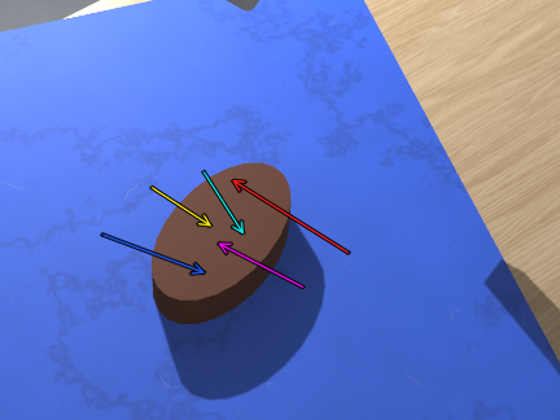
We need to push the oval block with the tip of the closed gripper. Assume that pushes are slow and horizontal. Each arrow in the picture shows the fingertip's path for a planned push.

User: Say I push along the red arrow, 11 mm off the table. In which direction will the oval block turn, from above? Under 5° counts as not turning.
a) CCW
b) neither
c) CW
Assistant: a

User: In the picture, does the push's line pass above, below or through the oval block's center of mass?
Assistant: Above it

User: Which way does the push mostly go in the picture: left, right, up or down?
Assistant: left
